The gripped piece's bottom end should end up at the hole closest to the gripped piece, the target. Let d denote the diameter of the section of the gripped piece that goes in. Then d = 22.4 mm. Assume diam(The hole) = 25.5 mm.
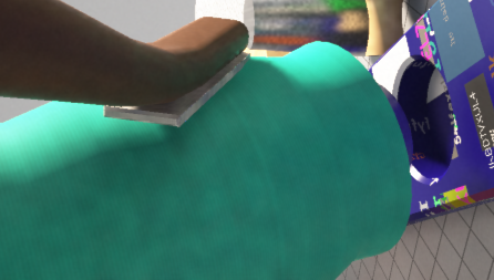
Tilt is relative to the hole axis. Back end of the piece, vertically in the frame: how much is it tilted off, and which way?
11°, down
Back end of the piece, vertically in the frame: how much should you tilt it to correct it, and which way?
11°, up
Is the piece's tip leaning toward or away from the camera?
It's leaning away from the camera.
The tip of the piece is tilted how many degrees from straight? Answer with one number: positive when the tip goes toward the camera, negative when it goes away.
-14°
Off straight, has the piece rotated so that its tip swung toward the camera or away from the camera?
Away from the camera
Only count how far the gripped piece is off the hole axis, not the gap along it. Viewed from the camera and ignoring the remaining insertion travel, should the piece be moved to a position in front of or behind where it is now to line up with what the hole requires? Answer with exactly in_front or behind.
behind
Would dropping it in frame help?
No
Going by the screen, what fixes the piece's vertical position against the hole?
Bring it higher
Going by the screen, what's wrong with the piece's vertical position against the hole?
It's low
